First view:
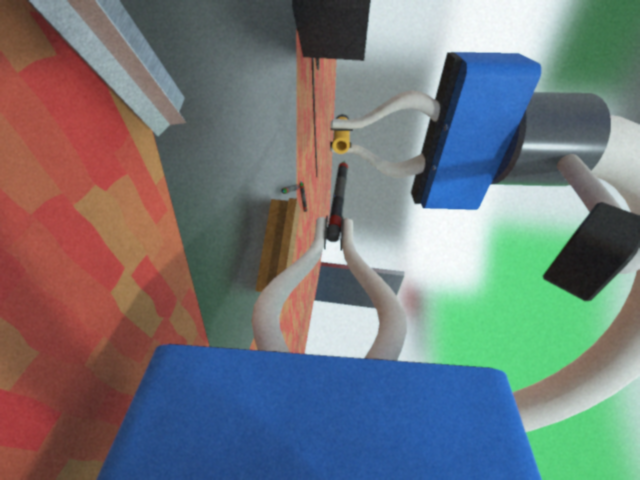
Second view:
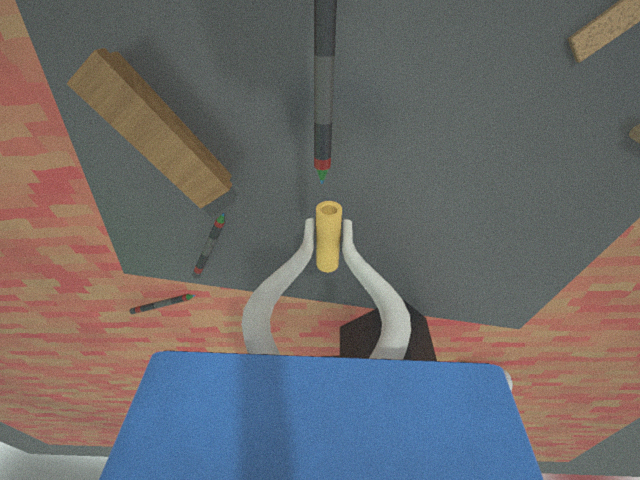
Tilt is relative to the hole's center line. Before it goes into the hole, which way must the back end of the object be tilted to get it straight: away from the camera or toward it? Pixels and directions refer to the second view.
The back end must be tilted 3° toward the camera.
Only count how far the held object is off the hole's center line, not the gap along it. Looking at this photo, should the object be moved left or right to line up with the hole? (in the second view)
It should be moved right.
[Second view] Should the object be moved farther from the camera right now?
Yes
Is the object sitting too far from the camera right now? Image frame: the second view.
No
